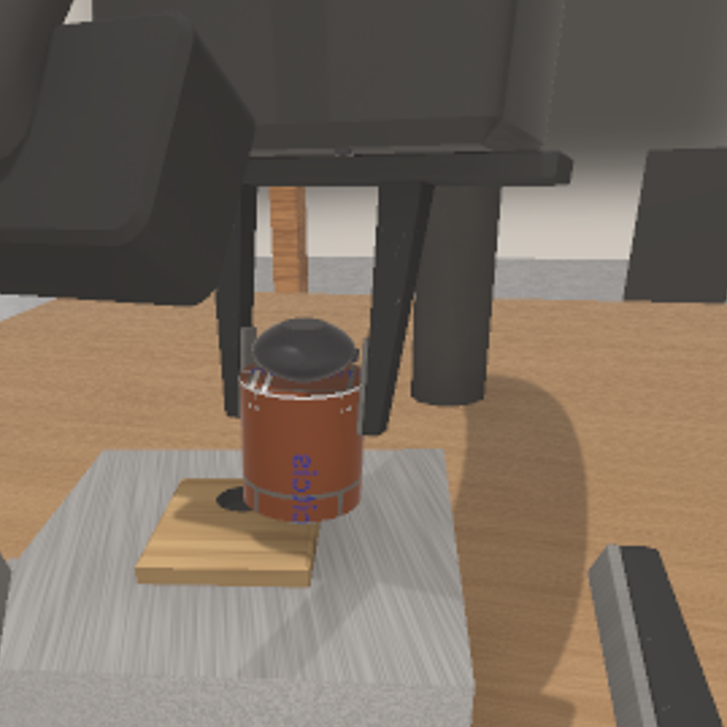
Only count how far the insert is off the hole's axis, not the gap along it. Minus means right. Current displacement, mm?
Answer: -18.7 mm
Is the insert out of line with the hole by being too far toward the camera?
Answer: Yes
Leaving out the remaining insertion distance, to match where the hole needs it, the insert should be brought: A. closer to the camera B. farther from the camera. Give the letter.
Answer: B
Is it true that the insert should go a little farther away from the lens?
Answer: Yes
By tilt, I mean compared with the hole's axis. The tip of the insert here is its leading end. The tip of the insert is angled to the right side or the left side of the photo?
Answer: It is angled to the left side.
